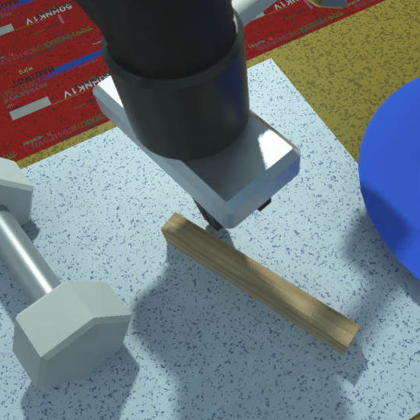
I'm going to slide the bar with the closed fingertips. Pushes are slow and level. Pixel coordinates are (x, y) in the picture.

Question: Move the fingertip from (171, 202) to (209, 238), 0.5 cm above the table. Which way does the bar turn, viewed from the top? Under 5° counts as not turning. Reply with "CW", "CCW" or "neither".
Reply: neither
